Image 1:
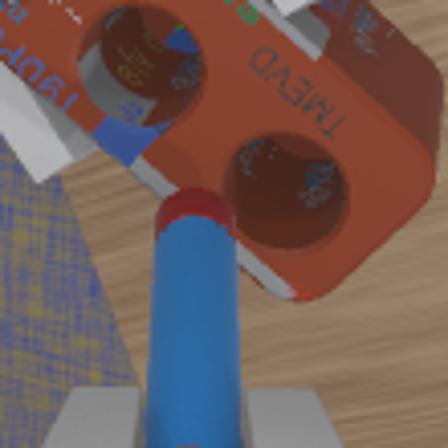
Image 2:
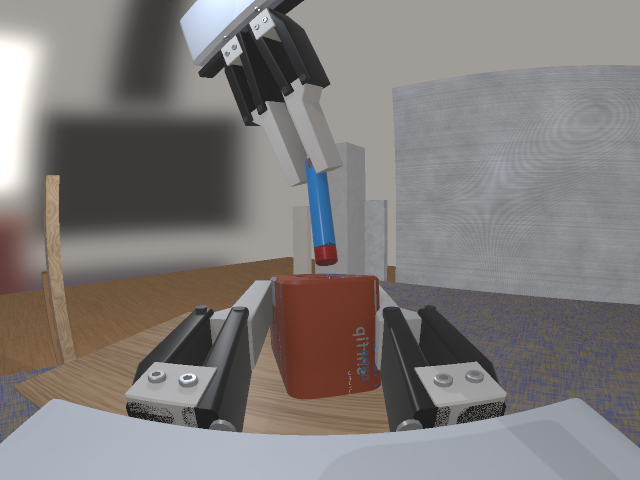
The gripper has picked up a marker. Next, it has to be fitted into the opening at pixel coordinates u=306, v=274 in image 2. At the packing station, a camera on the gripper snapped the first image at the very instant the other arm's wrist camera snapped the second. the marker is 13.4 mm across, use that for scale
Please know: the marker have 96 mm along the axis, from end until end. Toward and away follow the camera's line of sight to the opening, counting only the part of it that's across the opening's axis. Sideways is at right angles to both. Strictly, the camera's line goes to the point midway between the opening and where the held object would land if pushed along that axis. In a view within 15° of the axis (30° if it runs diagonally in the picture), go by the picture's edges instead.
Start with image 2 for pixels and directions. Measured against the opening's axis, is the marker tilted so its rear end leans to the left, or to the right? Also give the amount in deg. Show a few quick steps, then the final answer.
Leading end at (326, 263)
50 mm back along its center line: (318, 187)
If it were straight, that would be at (323, 180)
The difference has a component of 5.1 px to the left
At about 1.61 px/mm, that's 5.1 / 1.61 = 3.2 mm
Its rear end leans asin(3.2 / 50) = 4° that way, so its leading end points to the right
Answer: 4° left

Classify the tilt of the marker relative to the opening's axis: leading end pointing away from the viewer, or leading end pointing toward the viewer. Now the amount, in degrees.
14° toward

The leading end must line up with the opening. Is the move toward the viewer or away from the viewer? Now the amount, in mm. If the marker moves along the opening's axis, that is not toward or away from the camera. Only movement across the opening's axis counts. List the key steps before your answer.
Image 2: leading end at (326, 263), opening at (306, 274)
Image 1: leading end at (195, 218), opening at (281, 195)
Let g be the gap along the axis, d the offset away from image 2's camera, and s the offset to the right in image 2
s ≈ 12.4 mm
In image 2 it looks 5.9 mm out along the axis: 1.0 g + 0.02 d = 5.9
In image 1 it looks -12.3 mm across the axis (right is positive): 0.81 d - 0.58 s = -12.3
Solving: g = 6.0 mm, d = -6.3 mm
Answer: 6.3 mm away

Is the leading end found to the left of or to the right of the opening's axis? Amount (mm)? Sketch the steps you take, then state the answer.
Leading end at (326, 263), opening at (306, 274)
Gap along the axis ≈ 6.1 mm
Pushed straight in, it lands at (327, 273)
Its miss has a component of 20.8 px to the right
Scale that way ≈ 1.67 px/mm
Offset = 20.8 / 1.67 = 12.5 mm
Answer: 12.5 mm right
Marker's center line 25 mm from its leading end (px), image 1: (194, 309)
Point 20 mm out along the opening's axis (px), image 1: (263, 246)
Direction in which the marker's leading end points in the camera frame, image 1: [-0.01, -0.57, 0.82]
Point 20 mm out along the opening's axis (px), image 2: (305, 241)
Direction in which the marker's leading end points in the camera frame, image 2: [0.11, 0.95, -0.28]
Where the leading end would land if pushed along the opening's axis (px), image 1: (202, 203)

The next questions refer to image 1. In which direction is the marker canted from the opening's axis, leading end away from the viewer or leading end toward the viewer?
Toward
